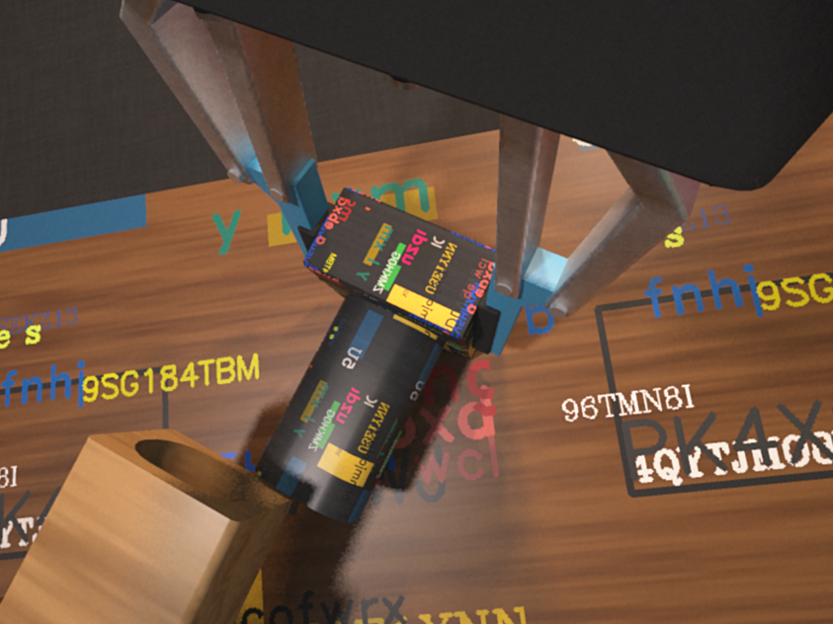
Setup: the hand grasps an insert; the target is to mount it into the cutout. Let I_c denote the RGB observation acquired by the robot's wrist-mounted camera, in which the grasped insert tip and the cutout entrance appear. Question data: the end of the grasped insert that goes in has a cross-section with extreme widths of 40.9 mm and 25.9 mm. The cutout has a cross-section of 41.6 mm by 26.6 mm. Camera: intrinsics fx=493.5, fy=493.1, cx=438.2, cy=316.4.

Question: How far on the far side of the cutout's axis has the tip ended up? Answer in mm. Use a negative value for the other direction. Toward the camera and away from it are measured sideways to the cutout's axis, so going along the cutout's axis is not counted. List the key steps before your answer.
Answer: Tip at (307, 492), cutout at (199, 468)
Gap along the axis ≈ 0.9 mm
Pushed straight in, it lands at (306, 494)
Its miss has a component of 14.5 px further from the camera
Scale that way ≈ 1.07 px/mm
Offset = 14.5 / 1.07 = 13.6 mm
=> 13.6
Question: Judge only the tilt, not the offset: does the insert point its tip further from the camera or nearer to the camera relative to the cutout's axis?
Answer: nearer
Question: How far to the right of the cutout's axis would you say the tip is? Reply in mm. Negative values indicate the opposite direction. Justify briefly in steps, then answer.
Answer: Tip at (307, 492), cutout at (199, 468)
Gap along the axis ≈ 0.9 mm
Pushed straight in, it lands at (306, 494)
Its miss has a component of 106.8 px to the right
Scale that way ≈ 3.1 px/mm
Offset = 106.8 / 3.1 = 34.5 mm
=> 34.5
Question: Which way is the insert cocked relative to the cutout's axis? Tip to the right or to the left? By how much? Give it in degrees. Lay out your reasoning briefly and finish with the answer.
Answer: Tip at (307, 492)
50 mm back along its center line: (373, 363)
If it were straight, that would be at (369, 361)
The difference has a component of 4.9 px to the right
At about 2.77 px/mm, that's 4.9 / 2.77 = 1.8 mm
Its tail end leans asin(1.8 / 50) = 2° that way, so its tip points to the left
=> 2° left
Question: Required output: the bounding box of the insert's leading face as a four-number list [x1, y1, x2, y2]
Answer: [254, 464, 358, 522]
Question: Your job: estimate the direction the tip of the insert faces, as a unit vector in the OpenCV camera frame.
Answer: [-0.44, 0.89, -0.14]
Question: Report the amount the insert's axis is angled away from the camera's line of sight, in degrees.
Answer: 74
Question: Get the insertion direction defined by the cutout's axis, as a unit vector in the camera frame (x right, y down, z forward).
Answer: [-0.42, 0.90, -0.10]
